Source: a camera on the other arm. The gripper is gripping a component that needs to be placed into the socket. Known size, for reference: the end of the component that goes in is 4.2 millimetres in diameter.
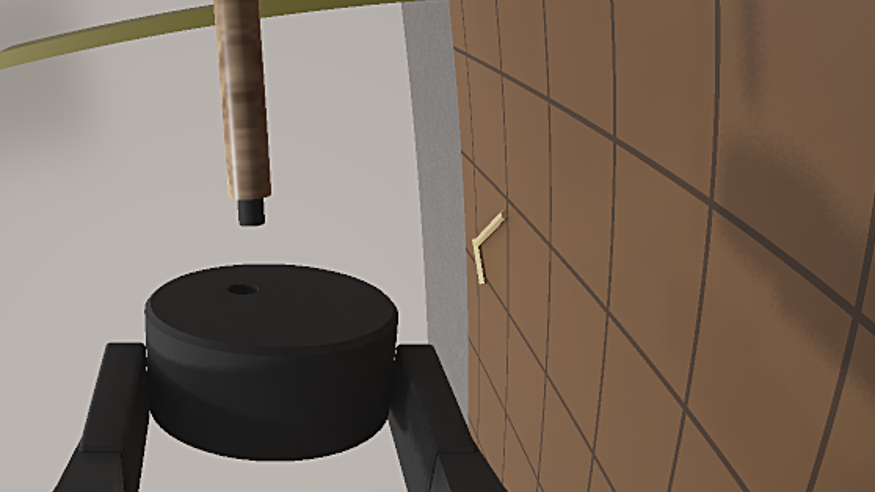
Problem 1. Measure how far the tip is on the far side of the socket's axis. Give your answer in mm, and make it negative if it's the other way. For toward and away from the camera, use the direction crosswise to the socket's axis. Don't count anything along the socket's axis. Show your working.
Tip at [252, 223], socket at [242, 289]
Gap along the axis ≈ 10.2 mm
Pushed straight in, it lands at [251, 283]
Its miss has a component of 5.4 px away from the camera
Scale that way ≈ 1.99 px/mm
Offset = 5.4 / 1.99 = 2.7 mm
Answer: +2.7
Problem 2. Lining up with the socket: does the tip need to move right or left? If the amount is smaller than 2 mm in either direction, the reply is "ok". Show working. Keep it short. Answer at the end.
Tip at [252, 223], socket at [242, 289]
Gap along the axis ≈ 10.2 mm
Pushed straight in, it lands at [251, 283]
Its miss has a component of 8.6 px right
Scale that way ≈ 6.17 px/mm
Offset = 8.6 / 6.17 = 1.4 mm
Answer: ok
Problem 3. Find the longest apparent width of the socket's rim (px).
29
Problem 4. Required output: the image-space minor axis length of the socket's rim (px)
10
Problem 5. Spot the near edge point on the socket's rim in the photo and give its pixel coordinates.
[242, 293]
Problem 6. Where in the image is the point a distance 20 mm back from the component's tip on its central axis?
[243, 99]
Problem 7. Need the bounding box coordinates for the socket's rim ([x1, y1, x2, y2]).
[228, 284, 257, 293]
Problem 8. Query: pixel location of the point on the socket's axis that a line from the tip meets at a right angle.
[243, 228]
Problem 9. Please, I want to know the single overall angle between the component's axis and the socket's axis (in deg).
5
